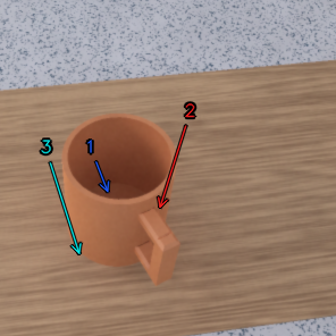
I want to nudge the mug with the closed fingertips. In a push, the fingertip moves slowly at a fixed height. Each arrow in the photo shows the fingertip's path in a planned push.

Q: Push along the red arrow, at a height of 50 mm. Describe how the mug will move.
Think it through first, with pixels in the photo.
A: The push goes from (185, 125) to (160, 207).
In the photo, it goes mostly down.
The center of mass is at (121, 203). Projected to the push's height, it's at (122, 190).
The push's line passes right of the center of mass.
Pushing down, right of the center of mass, turns it clockwise.
Answer: It slides, and turns clockwise by about 30° (seen from above).
